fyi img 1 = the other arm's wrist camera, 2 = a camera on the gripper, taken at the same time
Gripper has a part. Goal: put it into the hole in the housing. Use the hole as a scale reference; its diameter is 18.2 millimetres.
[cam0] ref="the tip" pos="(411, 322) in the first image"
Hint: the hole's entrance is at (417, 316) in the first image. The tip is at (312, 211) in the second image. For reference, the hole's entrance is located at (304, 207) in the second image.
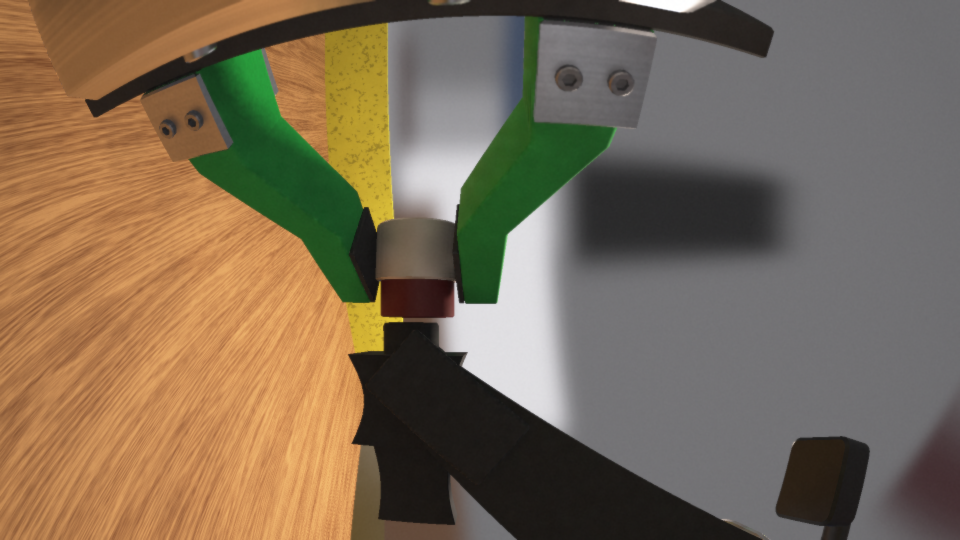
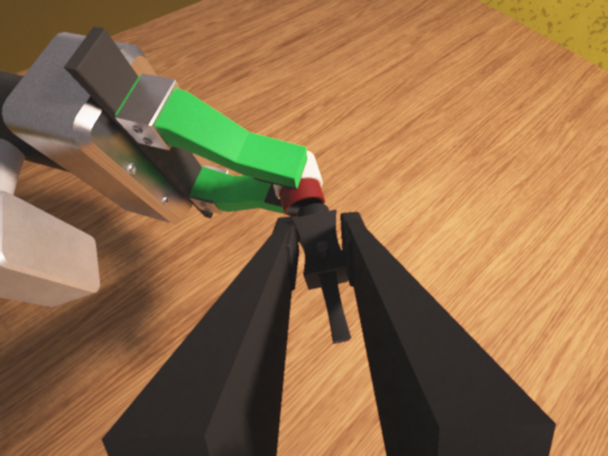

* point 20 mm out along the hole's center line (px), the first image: (417, 385)
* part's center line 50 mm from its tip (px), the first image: (415, 482)
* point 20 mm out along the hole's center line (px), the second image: (315, 244)
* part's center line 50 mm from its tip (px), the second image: (334, 311)
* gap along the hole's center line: 1.9 mm
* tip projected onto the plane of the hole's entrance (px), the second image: (311, 207)
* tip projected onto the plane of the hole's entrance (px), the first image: (411, 316)

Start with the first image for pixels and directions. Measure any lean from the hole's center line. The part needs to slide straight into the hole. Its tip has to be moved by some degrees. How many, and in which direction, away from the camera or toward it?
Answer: 4 degrees, toward the camera.

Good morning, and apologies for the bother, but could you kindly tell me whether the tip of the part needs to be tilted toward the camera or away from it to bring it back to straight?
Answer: Toward

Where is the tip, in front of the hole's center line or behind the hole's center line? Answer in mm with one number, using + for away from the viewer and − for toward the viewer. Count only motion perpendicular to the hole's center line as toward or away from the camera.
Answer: 3.7

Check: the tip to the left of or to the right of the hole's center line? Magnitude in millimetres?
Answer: left, 1.9 mm

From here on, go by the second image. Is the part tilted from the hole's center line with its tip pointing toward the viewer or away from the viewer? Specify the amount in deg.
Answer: away, 1°

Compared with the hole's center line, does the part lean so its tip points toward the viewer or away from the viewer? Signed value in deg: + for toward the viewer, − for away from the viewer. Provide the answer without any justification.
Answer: -1
